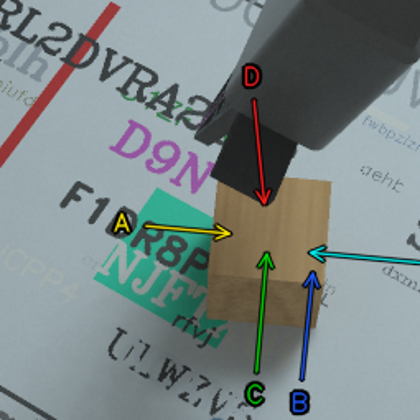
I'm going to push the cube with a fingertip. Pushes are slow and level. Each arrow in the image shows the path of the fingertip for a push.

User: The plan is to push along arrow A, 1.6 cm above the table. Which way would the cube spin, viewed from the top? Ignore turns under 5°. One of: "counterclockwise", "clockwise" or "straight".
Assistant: clockwise

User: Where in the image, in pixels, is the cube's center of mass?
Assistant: [267, 251]
